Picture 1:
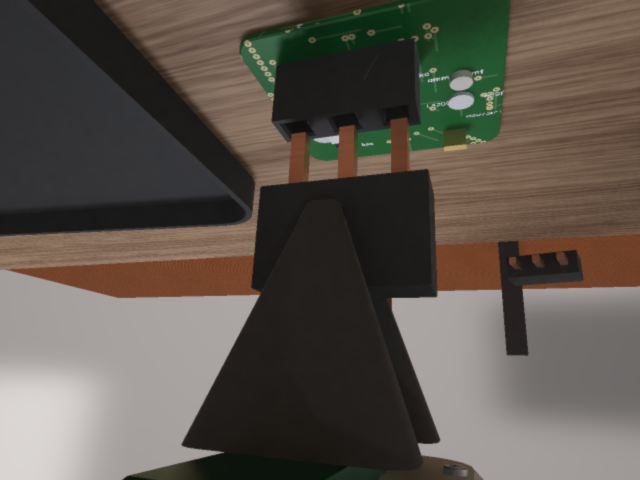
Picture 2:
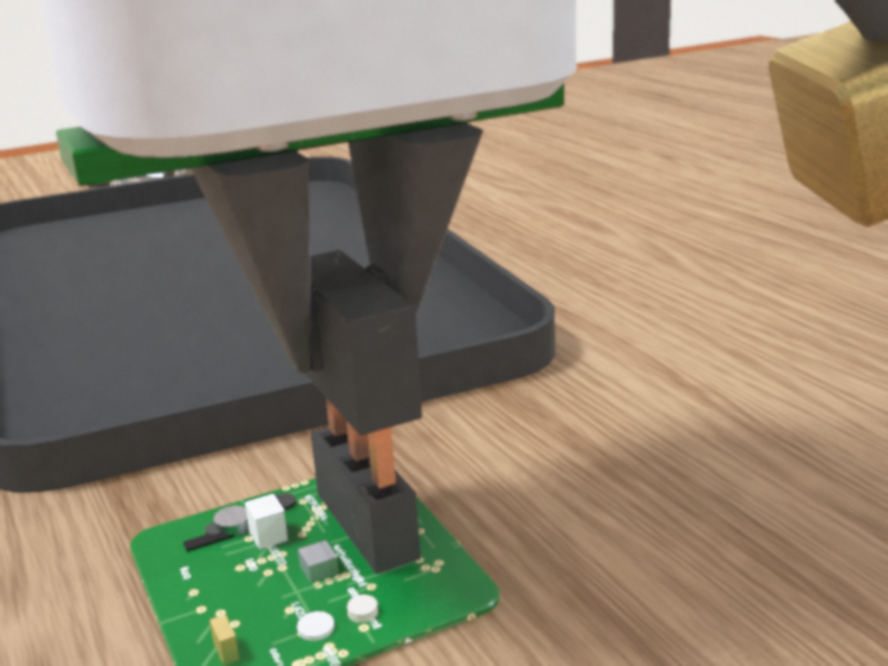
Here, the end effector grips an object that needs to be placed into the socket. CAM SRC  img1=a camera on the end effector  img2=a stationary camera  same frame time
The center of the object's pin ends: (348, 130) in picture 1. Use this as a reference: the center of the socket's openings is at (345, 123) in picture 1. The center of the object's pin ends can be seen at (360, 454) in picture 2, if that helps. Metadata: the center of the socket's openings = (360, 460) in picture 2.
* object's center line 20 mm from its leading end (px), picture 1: (346, 209)
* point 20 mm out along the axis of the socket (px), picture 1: (342, 200)
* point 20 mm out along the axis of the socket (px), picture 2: (352, 376)
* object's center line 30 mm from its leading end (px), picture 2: (348, 323)
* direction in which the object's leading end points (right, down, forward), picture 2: [0.05, 0.91, 0.41]
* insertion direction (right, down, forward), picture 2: [0.05, 0.91, 0.41]
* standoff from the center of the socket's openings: 2 mm
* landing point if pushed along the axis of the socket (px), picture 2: (361, 462)
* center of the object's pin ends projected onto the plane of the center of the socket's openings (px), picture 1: (349, 122)

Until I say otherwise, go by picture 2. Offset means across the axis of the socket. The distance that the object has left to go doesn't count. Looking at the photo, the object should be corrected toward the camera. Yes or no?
No

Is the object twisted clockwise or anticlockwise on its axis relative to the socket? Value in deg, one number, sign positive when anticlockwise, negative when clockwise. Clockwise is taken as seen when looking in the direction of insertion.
0.0

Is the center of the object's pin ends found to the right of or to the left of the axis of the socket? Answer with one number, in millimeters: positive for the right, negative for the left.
0

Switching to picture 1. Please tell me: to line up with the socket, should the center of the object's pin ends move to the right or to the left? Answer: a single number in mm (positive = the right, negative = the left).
-1

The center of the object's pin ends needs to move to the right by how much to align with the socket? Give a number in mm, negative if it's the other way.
-1
